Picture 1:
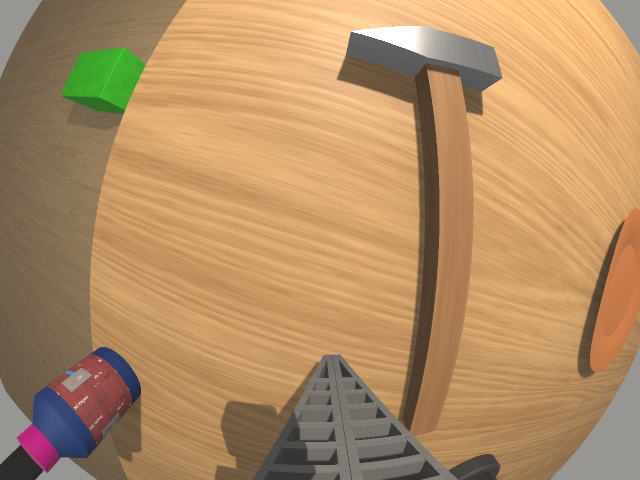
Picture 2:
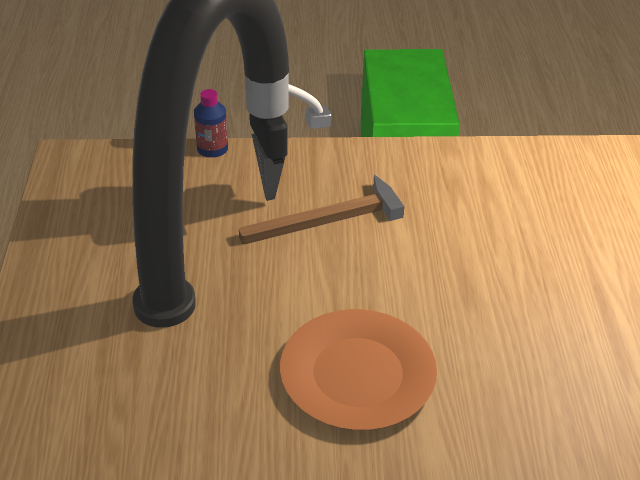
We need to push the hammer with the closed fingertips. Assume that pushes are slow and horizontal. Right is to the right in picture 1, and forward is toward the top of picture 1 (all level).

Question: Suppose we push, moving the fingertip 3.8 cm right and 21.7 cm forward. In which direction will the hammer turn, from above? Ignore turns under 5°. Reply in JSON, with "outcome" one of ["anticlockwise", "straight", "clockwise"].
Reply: {"outcome": "clockwise"}

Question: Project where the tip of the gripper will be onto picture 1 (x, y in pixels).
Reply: (391, 4)

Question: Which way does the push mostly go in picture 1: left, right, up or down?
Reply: up

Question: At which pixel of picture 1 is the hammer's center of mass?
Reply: (444, 82)

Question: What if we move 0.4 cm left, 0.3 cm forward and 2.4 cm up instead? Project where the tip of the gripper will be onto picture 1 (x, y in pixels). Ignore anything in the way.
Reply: (327, 387)

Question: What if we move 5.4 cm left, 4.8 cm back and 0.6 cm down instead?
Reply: (249, 411)

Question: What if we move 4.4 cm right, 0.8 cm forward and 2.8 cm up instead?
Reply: (428, 375)

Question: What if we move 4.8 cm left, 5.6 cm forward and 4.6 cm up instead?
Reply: (198, 296)

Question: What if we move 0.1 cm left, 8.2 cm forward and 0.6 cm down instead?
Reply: (331, 214)
